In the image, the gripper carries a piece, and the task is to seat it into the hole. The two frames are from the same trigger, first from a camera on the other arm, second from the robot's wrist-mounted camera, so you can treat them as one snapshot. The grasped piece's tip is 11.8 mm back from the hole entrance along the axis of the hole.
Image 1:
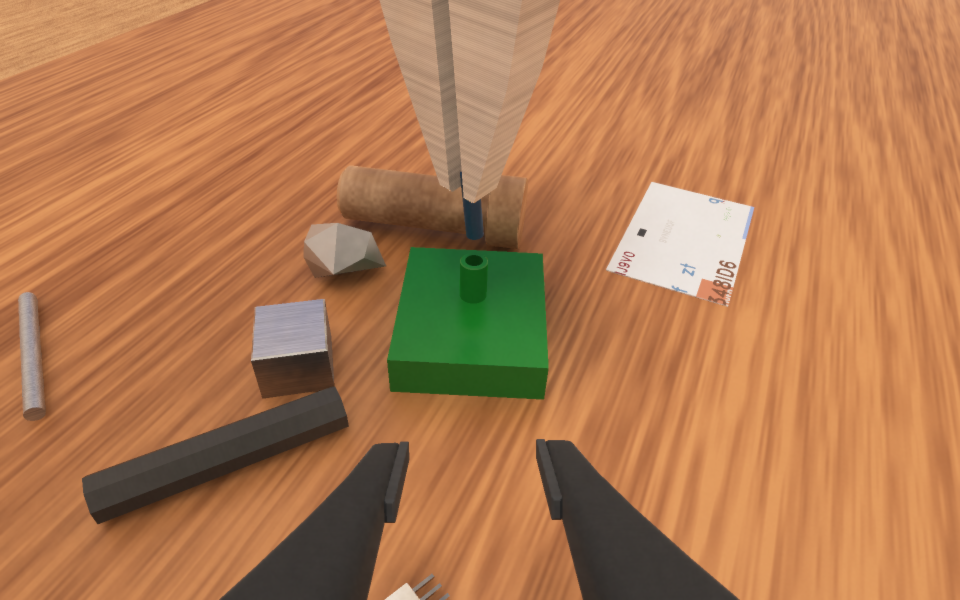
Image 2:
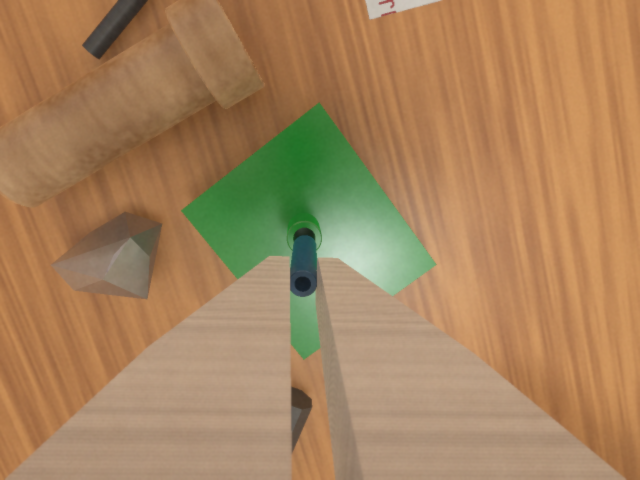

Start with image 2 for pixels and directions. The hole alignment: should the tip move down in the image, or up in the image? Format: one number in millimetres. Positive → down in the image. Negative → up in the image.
+0.1
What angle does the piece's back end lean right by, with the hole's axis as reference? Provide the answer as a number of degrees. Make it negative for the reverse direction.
-2
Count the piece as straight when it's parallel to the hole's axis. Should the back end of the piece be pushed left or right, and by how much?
Right, 2°
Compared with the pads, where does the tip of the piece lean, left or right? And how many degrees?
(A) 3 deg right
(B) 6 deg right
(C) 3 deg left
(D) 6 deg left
A
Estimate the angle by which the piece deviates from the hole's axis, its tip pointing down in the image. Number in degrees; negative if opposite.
-6
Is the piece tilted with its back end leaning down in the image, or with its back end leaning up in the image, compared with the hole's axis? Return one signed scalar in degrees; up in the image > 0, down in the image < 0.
-6
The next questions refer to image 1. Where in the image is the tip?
(474, 234)
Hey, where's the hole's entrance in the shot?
(474, 260)
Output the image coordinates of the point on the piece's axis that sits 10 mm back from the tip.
(472, 211)
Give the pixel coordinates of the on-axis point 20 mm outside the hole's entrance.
(475, 215)
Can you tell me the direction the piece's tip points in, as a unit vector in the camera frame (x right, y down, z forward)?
[0.07, 0.71, 0.71]
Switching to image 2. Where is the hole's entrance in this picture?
(304, 238)
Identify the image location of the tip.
(304, 246)
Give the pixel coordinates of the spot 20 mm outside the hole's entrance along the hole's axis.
(305, 253)
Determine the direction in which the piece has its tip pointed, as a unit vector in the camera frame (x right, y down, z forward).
[0.01, -0.31, 0.95]
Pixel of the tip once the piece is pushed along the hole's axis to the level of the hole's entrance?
(304, 238)
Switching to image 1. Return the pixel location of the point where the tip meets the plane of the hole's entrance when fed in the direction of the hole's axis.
(474, 260)
